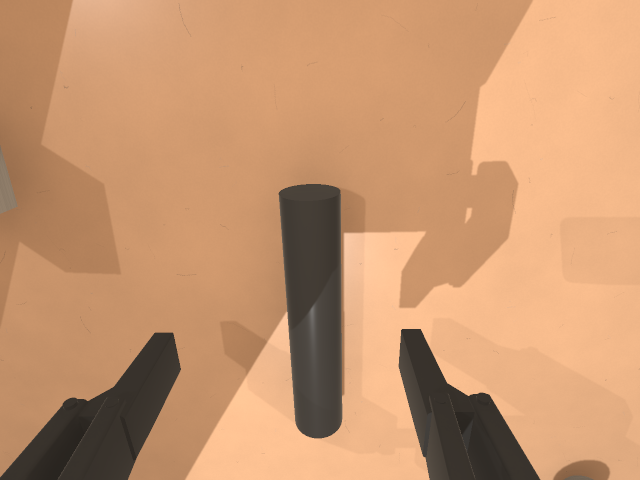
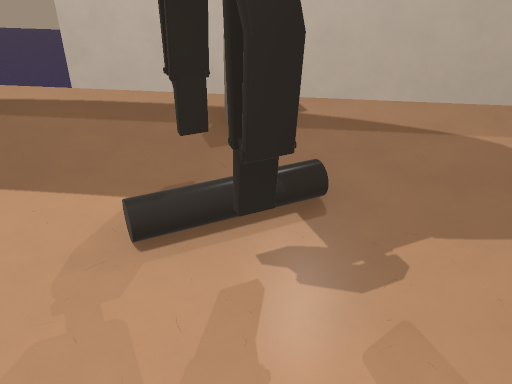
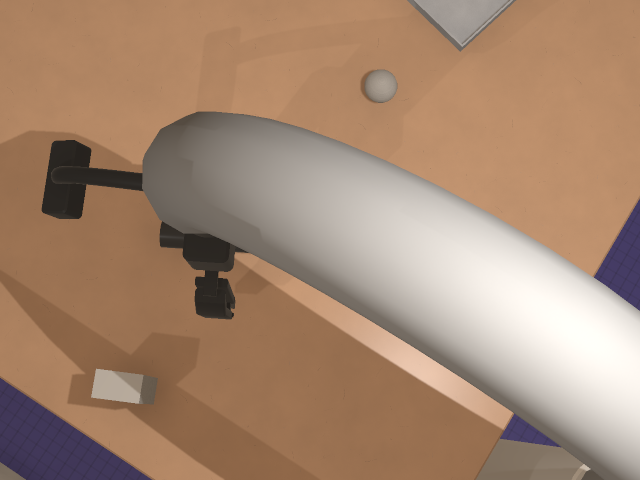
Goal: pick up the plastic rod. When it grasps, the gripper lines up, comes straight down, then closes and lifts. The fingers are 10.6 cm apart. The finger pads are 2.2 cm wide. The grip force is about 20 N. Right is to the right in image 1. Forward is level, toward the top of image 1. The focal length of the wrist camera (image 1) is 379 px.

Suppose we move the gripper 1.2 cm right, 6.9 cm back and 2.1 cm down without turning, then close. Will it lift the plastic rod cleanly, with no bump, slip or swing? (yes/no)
yes

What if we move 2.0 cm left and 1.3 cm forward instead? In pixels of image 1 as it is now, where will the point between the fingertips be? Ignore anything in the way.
(243, 327)
